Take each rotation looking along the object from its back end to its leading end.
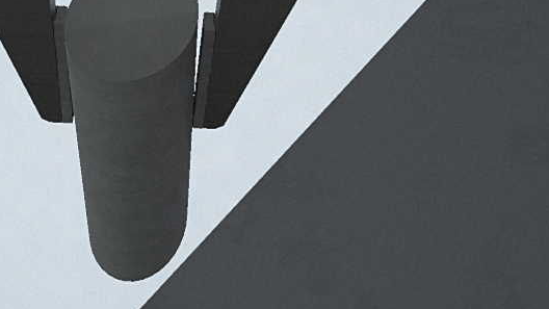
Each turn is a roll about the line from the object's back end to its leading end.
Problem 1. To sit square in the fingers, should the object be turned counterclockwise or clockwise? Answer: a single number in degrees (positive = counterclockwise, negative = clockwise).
8
